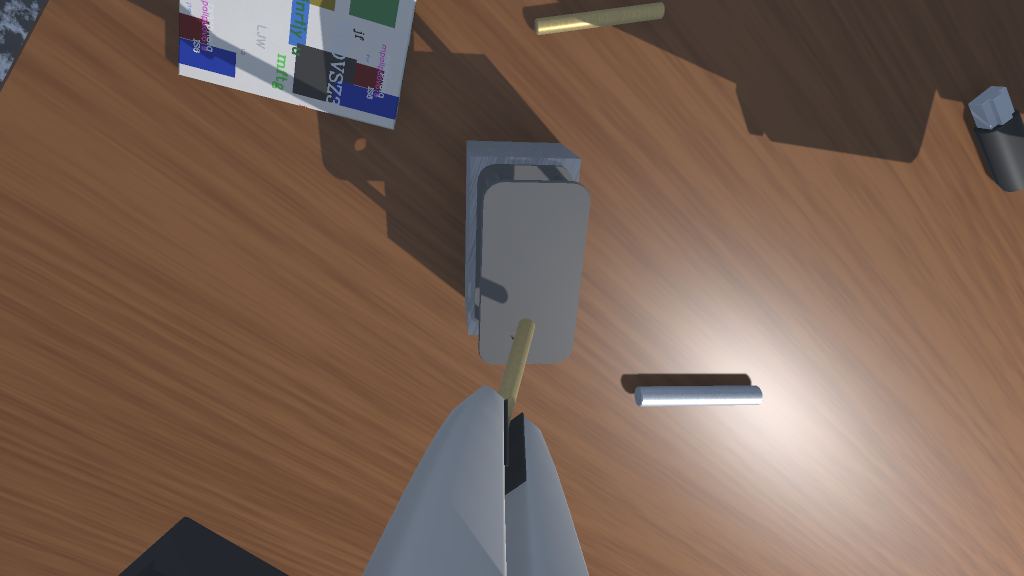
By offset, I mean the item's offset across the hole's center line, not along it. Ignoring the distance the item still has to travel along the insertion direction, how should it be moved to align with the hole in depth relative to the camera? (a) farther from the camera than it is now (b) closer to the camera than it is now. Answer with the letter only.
a

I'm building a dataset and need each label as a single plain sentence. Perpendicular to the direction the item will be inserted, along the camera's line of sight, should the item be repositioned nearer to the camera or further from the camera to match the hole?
It should be repositioned further from the camera.

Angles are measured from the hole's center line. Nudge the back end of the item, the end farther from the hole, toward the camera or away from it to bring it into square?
Toward the camera

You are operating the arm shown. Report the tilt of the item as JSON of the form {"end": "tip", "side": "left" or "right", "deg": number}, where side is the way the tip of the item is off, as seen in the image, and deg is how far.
{"end": "tip", "side": "right", "deg": 22}

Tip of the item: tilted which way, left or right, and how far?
22° to the right

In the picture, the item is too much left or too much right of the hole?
Too much right
